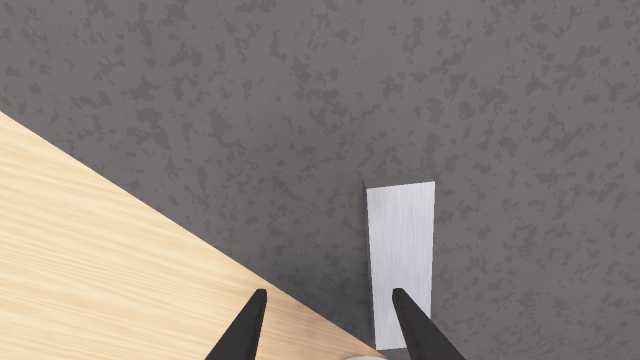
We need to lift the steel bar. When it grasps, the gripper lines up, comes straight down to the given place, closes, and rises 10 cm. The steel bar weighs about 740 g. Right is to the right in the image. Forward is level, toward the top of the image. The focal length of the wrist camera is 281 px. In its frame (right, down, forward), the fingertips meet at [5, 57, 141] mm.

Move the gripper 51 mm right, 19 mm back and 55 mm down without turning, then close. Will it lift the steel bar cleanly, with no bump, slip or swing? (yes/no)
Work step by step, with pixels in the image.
Open fingertips: [353, 258] and [442, 257]
Their height above the table: 9 mm
Way in: clear.
The fingers overlap it by 8 mm from their tips.
Width at the pads: 42 mm
Once gripped, the pads press on it about 5° from head-on.
Weight: about 740 g
Center of mass: [398, 269], 10 mm horizontally from the middle of where it's gripped
The pads can hold that.
Answer: yes

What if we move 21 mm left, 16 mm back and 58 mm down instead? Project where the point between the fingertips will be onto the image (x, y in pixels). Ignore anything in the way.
[296, 251]

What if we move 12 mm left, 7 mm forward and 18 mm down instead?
[305, 260]

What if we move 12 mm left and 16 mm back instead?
[305, 318]

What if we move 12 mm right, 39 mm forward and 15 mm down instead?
[354, 210]
